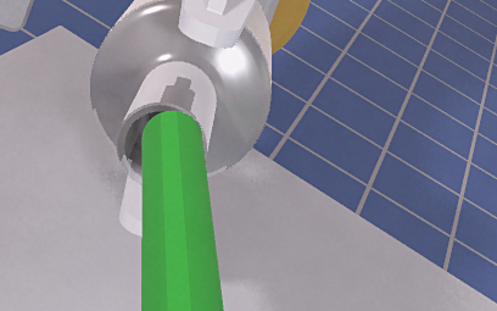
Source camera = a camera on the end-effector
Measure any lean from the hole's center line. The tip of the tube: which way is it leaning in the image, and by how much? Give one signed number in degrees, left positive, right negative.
9°
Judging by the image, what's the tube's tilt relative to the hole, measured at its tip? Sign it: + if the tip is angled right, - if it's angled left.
-9°
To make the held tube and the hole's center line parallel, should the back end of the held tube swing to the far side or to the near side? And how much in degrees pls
near side, 5°
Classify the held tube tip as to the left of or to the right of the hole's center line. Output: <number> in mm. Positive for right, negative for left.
+1.3
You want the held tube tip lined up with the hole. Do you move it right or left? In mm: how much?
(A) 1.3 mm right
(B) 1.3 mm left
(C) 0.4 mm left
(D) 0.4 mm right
B
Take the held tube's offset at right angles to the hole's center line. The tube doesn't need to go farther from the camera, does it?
Yes, it does.
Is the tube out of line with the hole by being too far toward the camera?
Yes
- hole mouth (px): (161, 148)
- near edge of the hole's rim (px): (172, 113)
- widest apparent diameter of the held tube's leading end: 60 px
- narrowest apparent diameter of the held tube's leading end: 55 px
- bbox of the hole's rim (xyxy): [124, 111, 198, 183]
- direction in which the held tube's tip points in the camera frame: [-0.03, -0.59, 0.80]
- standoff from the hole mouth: 9.0 mm
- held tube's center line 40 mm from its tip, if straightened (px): (140, 238)
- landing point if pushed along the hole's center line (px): (177, 123)
